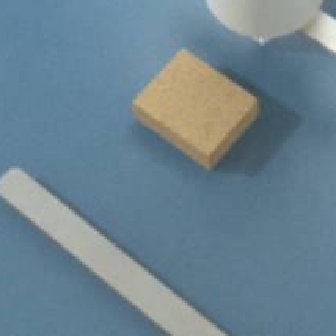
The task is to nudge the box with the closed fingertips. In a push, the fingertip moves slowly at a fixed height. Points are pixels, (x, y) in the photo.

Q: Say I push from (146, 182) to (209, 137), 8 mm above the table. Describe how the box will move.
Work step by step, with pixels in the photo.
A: In the photo, it goes mostly right.
The center of mass is at (196, 108).
The push's line passes below the center of mass.
Pushing right, below the center of mass, turns it counterclockwise.
Answer: It slides, and turns counterclockwise by about 25° (seen from above).
